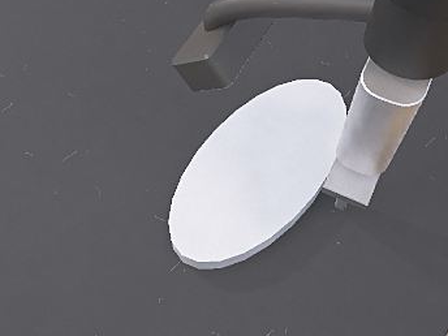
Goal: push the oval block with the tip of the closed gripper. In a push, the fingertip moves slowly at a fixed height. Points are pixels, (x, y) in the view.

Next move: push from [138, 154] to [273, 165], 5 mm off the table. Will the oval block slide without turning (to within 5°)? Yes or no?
Yes

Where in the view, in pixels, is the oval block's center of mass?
[262, 165]

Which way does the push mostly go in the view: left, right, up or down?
right
